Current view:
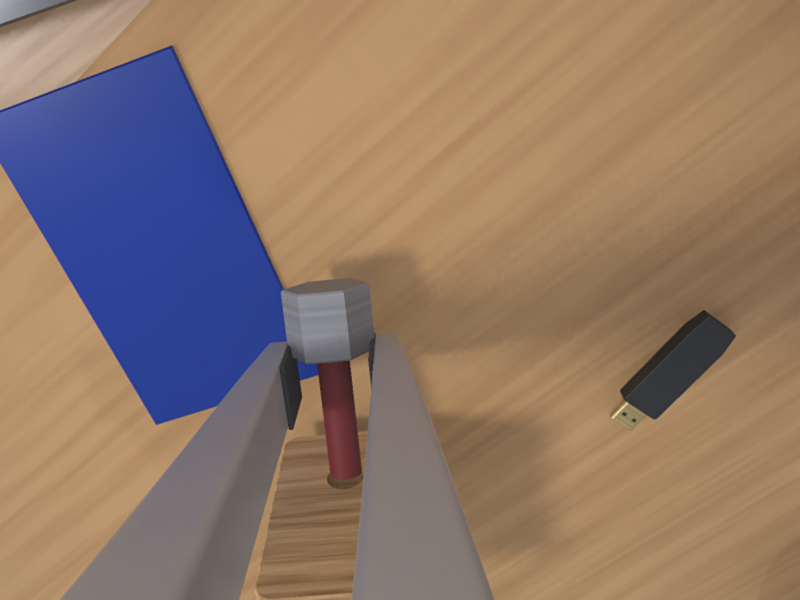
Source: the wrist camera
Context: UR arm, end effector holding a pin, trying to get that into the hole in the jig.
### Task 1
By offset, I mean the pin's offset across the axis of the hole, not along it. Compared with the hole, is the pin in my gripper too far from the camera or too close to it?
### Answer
It's too close to the camera.

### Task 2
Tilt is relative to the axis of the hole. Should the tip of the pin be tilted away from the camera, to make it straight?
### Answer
Yes

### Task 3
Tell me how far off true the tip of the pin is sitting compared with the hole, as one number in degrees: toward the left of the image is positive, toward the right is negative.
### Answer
2°

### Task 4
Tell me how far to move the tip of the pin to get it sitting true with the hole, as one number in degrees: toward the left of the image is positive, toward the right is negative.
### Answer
-2°
